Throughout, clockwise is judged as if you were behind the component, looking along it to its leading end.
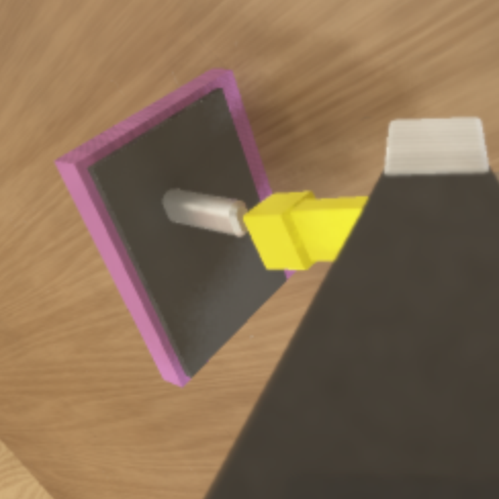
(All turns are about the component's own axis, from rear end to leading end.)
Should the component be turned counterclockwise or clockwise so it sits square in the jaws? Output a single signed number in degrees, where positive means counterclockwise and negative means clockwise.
-1
